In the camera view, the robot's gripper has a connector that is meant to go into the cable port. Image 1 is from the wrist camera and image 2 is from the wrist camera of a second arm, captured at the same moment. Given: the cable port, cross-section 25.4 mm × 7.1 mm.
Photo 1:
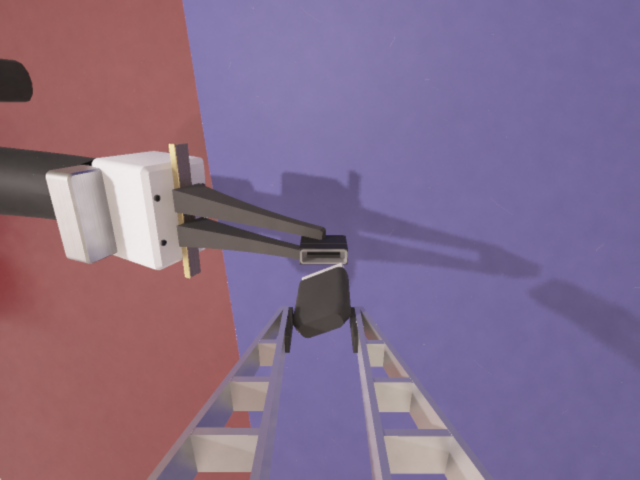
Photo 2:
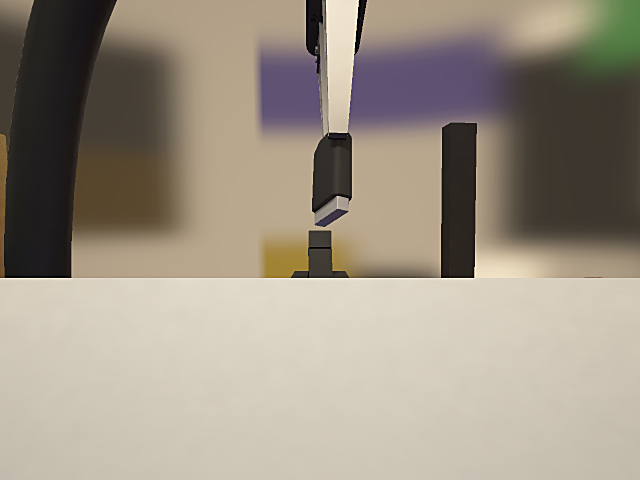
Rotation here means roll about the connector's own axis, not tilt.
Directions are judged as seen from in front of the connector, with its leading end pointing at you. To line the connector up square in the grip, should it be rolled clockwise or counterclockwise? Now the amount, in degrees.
Counterclockwise, 24.4°
